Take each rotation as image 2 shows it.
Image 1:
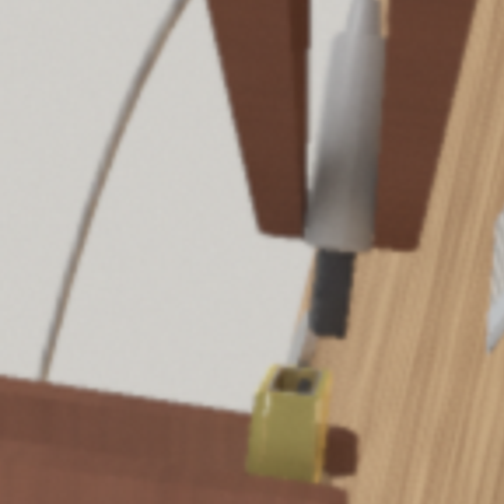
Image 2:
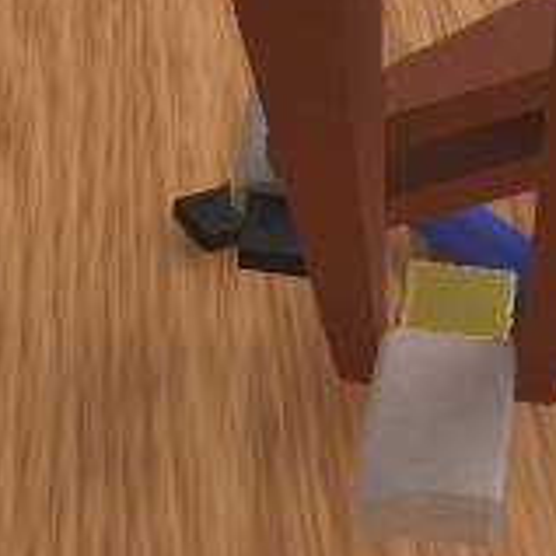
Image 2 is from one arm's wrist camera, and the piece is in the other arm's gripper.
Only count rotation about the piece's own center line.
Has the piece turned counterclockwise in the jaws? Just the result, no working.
No
